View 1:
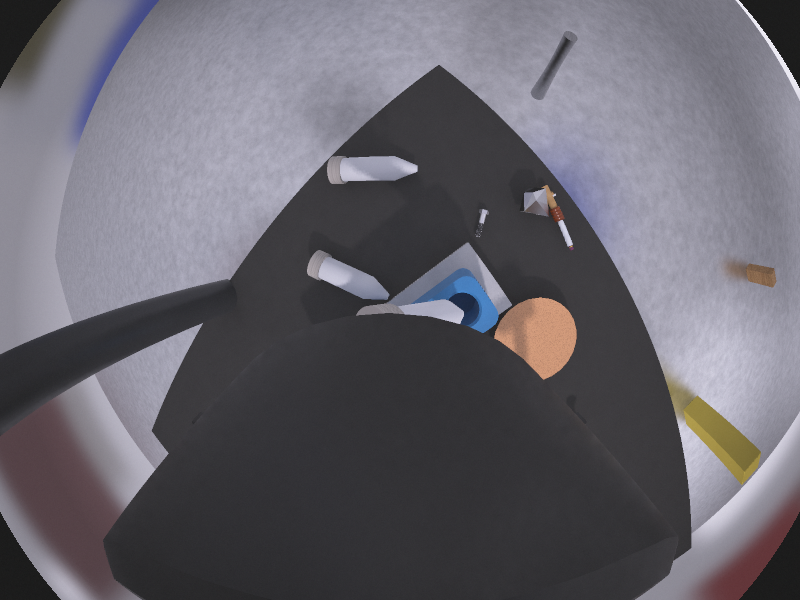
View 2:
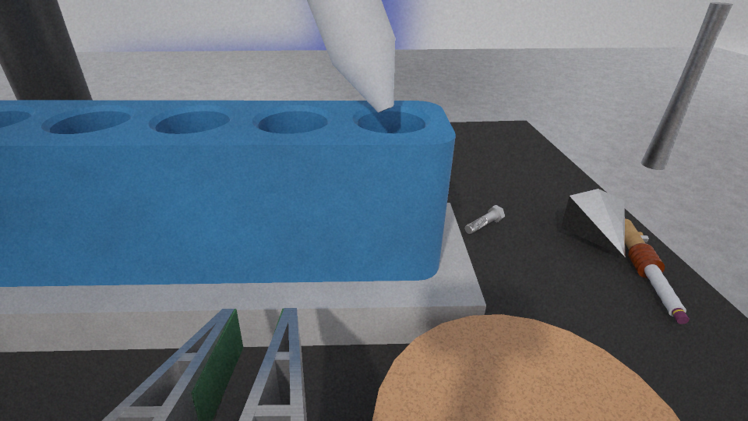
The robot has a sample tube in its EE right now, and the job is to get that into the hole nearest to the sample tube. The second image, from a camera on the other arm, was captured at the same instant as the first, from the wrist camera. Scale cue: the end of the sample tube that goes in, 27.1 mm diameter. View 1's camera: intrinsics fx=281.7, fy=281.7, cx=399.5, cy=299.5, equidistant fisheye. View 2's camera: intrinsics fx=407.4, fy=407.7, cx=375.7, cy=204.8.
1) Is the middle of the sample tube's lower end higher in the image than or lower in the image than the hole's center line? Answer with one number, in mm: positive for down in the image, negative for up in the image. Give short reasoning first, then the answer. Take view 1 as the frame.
Tip at (460, 313), hole at (462, 310)
Gap along the axis ≈ 3.9 mm
Pushed straight in, it lands at (460, 312)
Its miss has a component of 2.3 px down in the image
Scale that way ≈ 1.19 px/mm
Offset = 2.3 / 1.19 = 1.9 mm
So: 1.9
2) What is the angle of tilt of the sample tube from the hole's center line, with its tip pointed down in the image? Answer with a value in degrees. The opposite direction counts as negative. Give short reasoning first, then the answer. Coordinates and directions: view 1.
Tip at (460, 313)
20 mm back along its center line: (447, 317)
If it were straight, that would be at (461, 320)
The difference has a component of 1.9 px up in the image
At about 1.3 px/mm, that's 1.9 / 1.3 = 1.5 mm
Its back end leans asin(1.5 / 20) = 4° that way, so its tip points down in the image
So: 4
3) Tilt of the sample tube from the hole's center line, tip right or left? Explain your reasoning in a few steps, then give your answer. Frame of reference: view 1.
Tip at (460, 313)
20 mm back along its center line: (447, 317)
If it were straight, that would be at (461, 320)
The difference has a component of 14.1 px left
At about 1.35 px/mm, that's 14.1 / 1.35 = 10.4 mm
Its back end leans asin(10.4 / 20) = 31° that way, so its tip points right
So: Right
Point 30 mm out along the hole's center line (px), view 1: (463, 320)
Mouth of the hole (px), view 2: (391, 118)
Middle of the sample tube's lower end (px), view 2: (385, 109)
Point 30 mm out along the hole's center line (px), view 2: (394, 41)
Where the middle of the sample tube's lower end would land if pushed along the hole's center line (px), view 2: (385, 118)
